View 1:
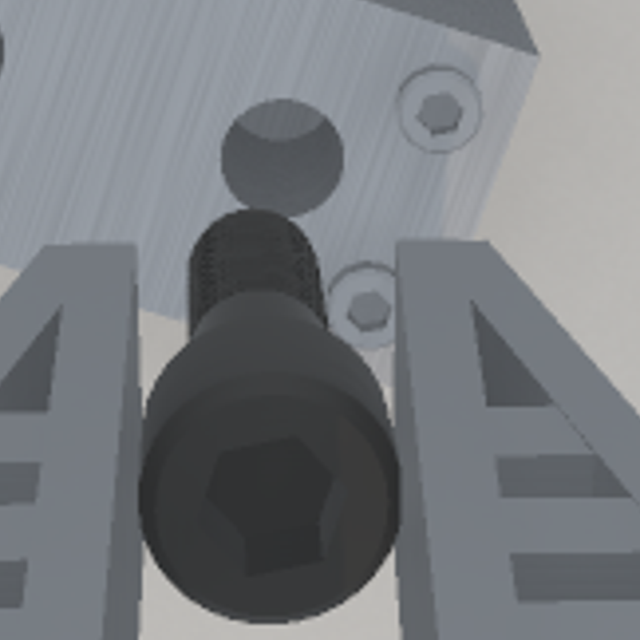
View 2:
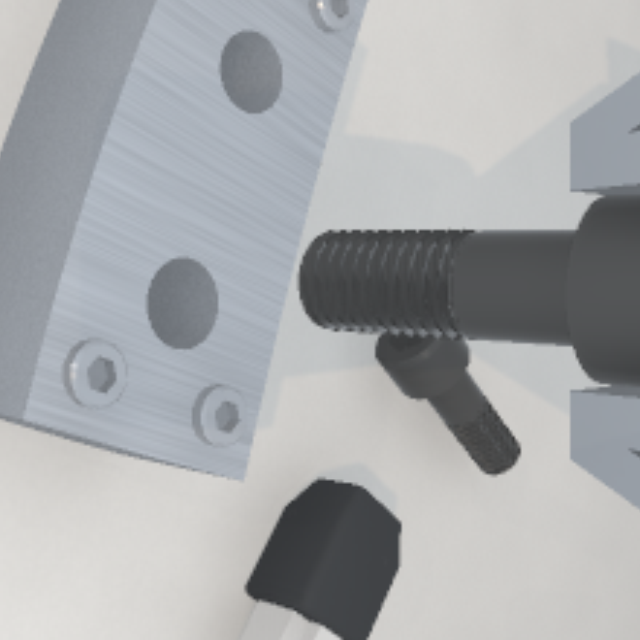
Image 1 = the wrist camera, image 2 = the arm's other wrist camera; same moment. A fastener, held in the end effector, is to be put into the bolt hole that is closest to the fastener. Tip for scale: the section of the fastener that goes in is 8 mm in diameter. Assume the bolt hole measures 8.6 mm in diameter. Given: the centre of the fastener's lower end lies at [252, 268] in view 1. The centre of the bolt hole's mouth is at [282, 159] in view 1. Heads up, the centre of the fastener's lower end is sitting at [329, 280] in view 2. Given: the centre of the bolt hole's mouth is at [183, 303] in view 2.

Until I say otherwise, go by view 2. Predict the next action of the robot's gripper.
Shift the fastener 2.0 mm down in the image. Then slide it straight in.
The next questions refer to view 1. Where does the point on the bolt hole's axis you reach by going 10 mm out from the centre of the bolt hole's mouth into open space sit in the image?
[284, 209]
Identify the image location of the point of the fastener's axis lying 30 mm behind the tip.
[270, 485]
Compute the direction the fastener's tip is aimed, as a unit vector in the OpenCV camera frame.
[-0.04, -0.13, 0.99]
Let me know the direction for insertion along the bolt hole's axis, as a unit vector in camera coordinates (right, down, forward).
[-0.01, -0.16, 0.99]
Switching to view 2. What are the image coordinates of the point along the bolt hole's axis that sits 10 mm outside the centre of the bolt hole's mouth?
[253, 304]
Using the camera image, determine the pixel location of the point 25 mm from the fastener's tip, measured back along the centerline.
[619, 289]
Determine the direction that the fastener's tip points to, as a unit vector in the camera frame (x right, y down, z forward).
[-0.88, -0.03, 0.48]
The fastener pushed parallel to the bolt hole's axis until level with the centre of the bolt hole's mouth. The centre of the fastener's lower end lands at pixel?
[181, 282]
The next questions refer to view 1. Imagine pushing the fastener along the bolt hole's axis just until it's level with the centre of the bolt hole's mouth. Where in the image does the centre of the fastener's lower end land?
[253, 162]
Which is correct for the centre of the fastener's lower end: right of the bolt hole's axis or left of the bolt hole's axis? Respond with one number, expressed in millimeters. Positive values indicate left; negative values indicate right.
2.0
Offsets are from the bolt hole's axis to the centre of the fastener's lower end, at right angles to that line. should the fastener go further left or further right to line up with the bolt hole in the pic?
further right
